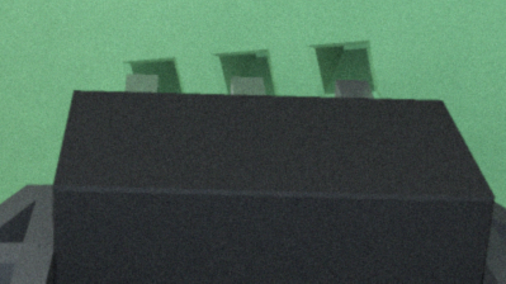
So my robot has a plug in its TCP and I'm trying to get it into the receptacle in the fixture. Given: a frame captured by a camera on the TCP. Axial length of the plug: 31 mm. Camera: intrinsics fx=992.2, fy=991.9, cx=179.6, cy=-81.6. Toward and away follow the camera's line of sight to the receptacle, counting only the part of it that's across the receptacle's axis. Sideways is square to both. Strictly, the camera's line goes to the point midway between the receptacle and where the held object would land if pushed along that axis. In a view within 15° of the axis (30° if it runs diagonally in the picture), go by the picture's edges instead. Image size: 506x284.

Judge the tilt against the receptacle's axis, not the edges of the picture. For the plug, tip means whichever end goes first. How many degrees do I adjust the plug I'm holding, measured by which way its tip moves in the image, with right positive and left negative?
17°
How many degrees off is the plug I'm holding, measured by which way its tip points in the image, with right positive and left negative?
-17°
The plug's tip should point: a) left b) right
b
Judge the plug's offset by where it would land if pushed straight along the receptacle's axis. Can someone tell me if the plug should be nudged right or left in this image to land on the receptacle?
It should be nudged right.
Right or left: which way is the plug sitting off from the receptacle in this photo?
left
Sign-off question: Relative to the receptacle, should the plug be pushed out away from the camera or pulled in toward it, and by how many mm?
Out away from the camera, 0.7 mm
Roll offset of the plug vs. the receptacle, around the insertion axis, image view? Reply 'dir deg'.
cw 16
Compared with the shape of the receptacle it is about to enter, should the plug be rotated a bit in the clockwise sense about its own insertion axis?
No
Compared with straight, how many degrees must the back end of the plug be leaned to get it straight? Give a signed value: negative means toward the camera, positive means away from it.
+9°
